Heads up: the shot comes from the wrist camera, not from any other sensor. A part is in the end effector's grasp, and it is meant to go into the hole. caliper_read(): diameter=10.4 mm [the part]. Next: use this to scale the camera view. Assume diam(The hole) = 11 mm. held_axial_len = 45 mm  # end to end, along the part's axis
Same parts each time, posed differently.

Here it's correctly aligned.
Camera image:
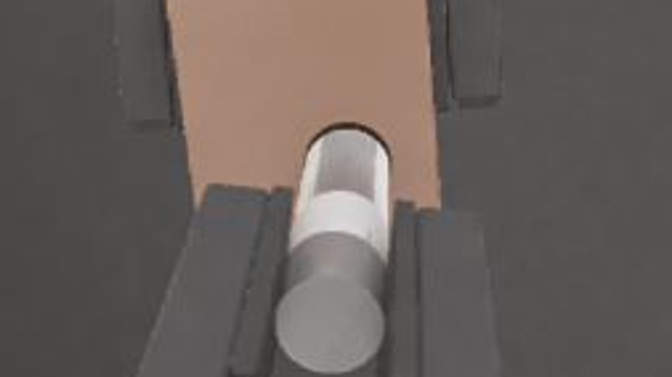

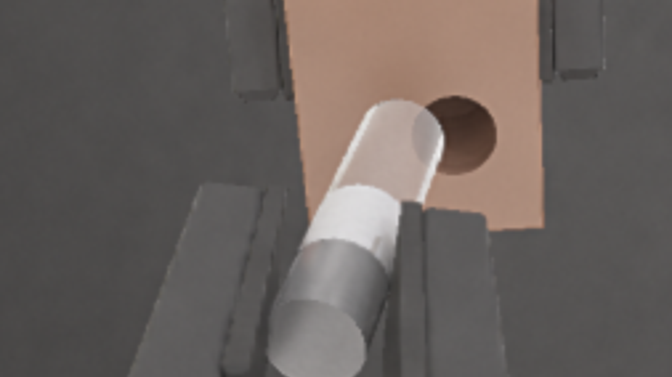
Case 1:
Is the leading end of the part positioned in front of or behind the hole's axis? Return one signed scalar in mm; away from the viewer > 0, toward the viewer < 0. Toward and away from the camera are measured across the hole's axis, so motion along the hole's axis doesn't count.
-3.6

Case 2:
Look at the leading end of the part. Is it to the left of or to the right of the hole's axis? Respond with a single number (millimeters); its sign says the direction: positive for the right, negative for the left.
-6.4
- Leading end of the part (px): (402, 134)
